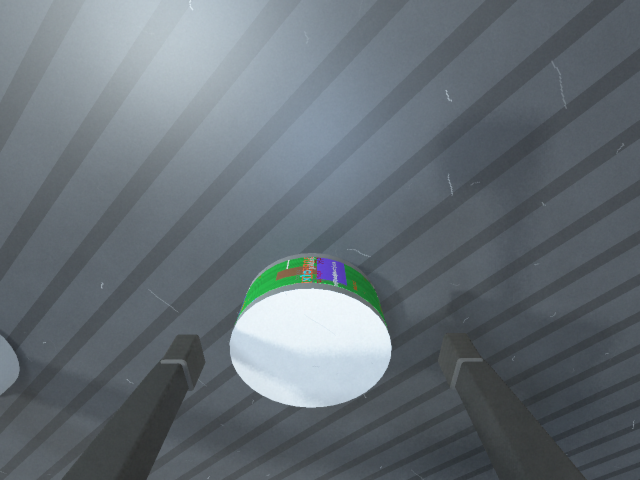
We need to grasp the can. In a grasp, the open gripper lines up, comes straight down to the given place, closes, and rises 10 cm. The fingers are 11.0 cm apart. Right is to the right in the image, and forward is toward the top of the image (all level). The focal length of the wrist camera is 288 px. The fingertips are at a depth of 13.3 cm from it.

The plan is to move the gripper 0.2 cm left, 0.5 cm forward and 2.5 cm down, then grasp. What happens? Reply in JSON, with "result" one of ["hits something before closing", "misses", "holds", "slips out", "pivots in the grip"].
{"result": "holds"}

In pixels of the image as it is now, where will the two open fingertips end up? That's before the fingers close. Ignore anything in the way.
(215, 306) and (421, 305)

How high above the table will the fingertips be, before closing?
2.2 cm

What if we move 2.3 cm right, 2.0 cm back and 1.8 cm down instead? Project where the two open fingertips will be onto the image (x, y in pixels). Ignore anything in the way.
(262, 349) and (462, 348)

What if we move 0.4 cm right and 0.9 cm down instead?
(217, 335) and (441, 333)

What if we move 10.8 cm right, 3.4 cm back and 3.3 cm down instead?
(407, 347) and (586, 346)

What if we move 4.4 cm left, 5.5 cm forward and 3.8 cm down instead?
(123, 209) and (343, 208)
